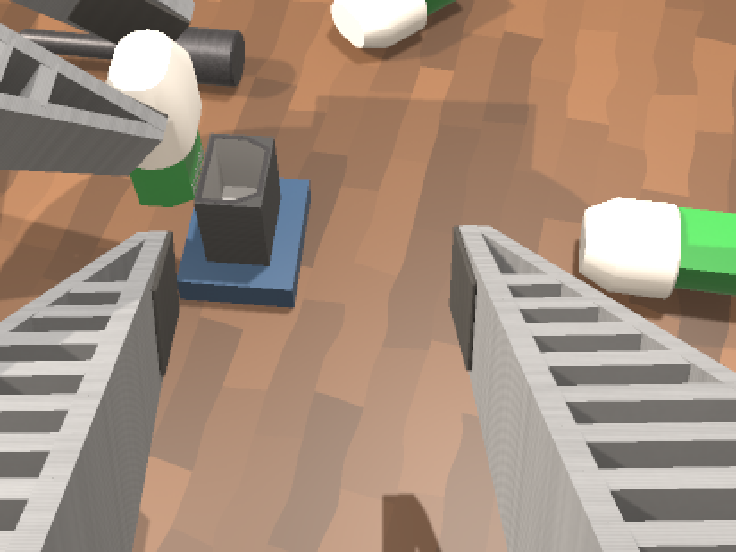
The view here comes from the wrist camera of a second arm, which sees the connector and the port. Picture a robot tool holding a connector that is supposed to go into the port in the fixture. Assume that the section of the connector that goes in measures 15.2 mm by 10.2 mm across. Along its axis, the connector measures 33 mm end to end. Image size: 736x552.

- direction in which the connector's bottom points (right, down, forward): [0.07, 0.54, 0.84]
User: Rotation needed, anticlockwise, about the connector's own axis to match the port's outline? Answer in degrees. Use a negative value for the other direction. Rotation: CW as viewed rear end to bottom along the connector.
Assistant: 0
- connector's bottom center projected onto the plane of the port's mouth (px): [175, 182]
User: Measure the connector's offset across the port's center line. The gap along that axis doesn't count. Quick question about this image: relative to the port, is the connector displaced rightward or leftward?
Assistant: It's displaced leftward.
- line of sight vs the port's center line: 41°
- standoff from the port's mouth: 2.0 mm
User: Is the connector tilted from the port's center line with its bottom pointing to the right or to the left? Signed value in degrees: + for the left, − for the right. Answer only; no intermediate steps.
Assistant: -1
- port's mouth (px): [234, 169]
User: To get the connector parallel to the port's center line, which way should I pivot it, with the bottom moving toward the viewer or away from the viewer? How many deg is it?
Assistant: 4° toward
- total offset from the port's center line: 11.9 mm
